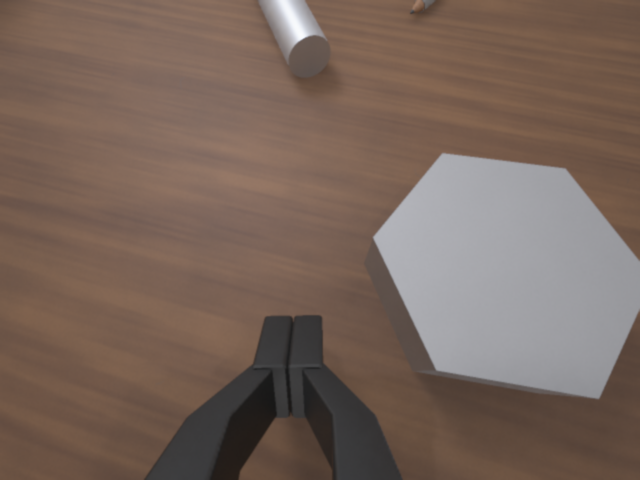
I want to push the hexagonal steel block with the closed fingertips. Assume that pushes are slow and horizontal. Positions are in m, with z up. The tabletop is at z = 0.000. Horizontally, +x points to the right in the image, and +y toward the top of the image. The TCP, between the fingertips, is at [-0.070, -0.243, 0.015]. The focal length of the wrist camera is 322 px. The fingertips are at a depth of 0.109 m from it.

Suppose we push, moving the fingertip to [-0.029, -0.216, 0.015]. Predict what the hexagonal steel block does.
It slides, and turns clockwise by about 10° (seen from above).
